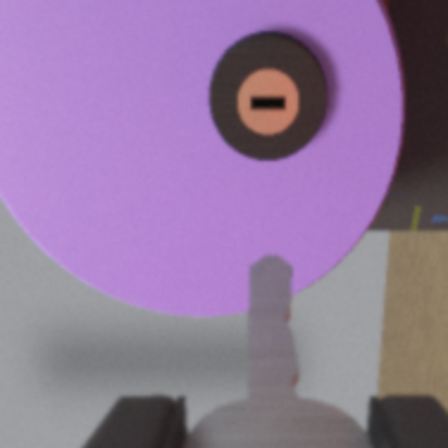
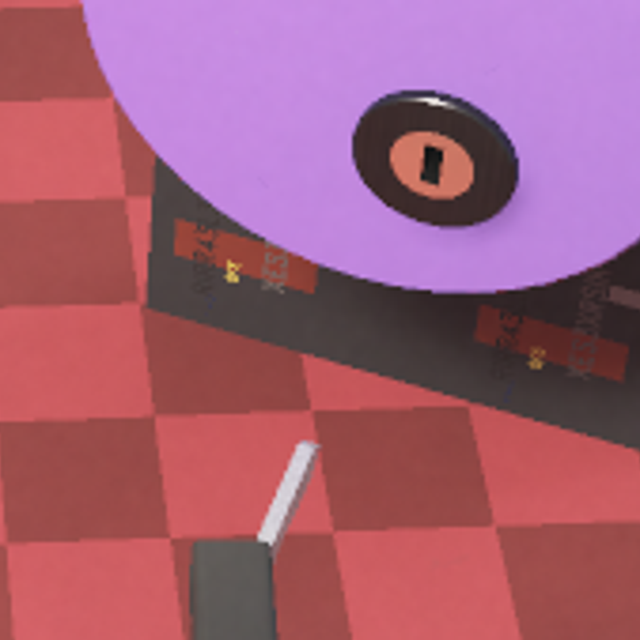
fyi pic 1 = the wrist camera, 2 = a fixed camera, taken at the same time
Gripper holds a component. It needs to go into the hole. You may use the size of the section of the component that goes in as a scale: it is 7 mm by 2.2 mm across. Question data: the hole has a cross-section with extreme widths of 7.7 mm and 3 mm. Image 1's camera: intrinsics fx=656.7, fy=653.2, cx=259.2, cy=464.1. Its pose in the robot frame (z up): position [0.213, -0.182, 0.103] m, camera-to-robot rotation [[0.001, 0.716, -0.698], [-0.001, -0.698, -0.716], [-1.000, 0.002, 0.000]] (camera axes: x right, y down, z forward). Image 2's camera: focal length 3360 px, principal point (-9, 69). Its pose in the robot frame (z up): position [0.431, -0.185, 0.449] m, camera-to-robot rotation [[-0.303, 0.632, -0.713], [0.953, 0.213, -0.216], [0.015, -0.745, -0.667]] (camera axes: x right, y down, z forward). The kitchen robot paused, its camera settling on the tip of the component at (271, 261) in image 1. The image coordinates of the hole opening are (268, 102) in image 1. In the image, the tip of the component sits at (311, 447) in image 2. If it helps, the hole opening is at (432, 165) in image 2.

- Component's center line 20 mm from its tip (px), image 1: (274, 345)
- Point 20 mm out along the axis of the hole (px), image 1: (269, 144)
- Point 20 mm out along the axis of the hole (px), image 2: (394, 251)
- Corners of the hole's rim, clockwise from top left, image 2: (425, 144), (444, 149), (439, 186), (420, 180)
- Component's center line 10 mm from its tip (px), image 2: (289, 498)
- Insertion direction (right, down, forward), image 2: [0.37, -0.62, 0.70]
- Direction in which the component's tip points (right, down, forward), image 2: [0.37, -0.62, 0.69]
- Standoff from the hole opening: 61.6 mm
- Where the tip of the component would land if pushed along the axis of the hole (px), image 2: (434, 165)
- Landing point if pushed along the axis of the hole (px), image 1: (268, 101)
